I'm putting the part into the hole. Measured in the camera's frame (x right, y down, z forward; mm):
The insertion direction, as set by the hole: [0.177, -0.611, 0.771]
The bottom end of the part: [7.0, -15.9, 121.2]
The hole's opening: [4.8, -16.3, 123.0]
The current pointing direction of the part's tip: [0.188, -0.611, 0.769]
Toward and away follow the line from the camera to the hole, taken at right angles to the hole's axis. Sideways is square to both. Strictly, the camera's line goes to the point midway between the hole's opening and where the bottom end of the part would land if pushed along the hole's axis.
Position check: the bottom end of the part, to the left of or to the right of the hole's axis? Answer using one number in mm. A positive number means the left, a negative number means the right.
-2.2
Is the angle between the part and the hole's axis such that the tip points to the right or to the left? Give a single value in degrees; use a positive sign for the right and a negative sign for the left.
1
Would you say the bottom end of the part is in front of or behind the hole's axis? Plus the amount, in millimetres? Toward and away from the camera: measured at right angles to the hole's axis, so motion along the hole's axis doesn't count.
In front, 1.3 mm
